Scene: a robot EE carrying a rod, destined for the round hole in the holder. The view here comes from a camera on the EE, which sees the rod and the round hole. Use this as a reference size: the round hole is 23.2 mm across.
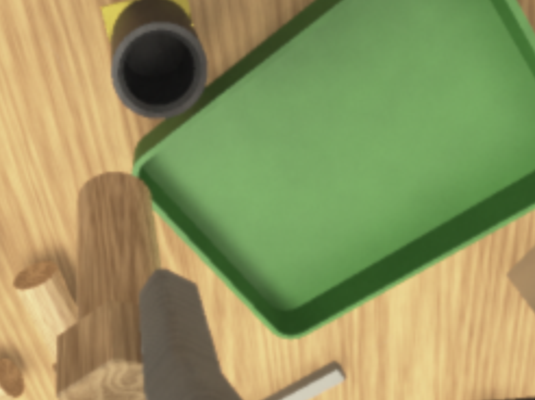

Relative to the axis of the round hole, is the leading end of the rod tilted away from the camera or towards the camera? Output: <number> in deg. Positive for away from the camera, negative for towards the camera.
-9
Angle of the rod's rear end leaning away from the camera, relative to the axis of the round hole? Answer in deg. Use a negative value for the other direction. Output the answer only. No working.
9
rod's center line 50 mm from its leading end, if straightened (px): (114, 310)
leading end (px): (113, 203)
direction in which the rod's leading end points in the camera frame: [-0.06, -0.65, 0.76]
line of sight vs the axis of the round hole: 17°
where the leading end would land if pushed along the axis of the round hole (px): (113, 143)
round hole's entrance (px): (159, 72)
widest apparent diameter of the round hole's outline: 74 px
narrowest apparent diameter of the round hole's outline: 71 px
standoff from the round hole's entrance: 43.3 mm
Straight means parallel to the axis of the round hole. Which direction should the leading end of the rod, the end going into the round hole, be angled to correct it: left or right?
right
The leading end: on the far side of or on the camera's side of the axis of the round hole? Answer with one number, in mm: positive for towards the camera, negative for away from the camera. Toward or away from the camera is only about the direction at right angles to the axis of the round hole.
-22.5
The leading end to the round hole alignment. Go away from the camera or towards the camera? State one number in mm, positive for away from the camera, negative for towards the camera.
-22.5
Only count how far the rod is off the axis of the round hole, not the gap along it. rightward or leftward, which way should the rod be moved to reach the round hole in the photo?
rightward
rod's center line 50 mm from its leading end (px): (124, 335)
